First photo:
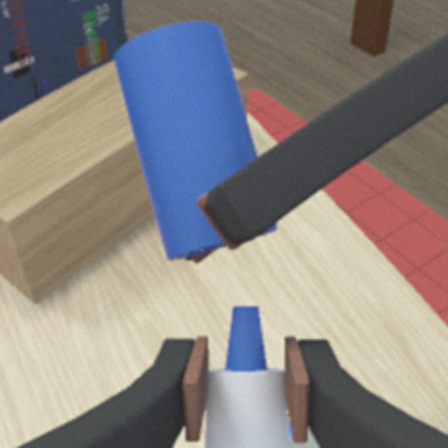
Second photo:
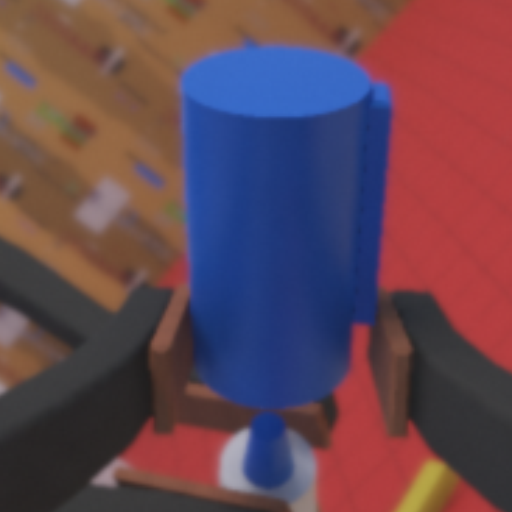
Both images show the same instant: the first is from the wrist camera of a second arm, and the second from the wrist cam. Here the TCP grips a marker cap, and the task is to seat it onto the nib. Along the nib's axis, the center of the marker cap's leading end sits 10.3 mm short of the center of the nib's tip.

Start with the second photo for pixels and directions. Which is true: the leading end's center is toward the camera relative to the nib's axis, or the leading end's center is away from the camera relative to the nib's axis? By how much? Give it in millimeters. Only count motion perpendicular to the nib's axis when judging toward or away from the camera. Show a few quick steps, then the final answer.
The second photo: leading end at [272, 358], nib at [267, 426]
The first photo: leading end at [222, 245], nib at [245, 305]
Let g be the gap along the axis, d the offset away from the second photo's camera, and s the offset to the right in the second photo
s ≈ 0.6 mm
In the second photo it looks 8.6 mm out along the axis: 0.51 g + 0.86 d = 8.6
In the first photo it looks 10.3 mm out along the axis: 1.0 g + 0.01 d - 0.03 s = 10.3
Solving: g = 10.3 mm, d = 3.9 mm
Answer: 3.9 mm away
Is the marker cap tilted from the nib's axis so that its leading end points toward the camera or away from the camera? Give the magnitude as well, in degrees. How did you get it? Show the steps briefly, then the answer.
Leading end at [272, 358]
30 mm back along its center line: [275, 142]
If it were straight, that would be at [274, 189]
The difference has a component of 55.2 px away from the camera
At about 6.56 px/mm, that's 55.2 / 6.56 = 8.4 mm
Its back end leans asin(8.4 / 30) = 16° that way, so its leading end points toward the camera
Answer: 16° toward
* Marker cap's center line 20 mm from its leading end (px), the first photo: [192, 136]
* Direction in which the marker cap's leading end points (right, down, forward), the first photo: [0.27, 0.96, 0.11]
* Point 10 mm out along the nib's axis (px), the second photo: [267, 385]
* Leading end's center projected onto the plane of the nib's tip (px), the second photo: [272, 401]
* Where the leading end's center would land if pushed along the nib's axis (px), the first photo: [223, 305]
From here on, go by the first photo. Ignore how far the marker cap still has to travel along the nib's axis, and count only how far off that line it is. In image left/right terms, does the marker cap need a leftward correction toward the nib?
No
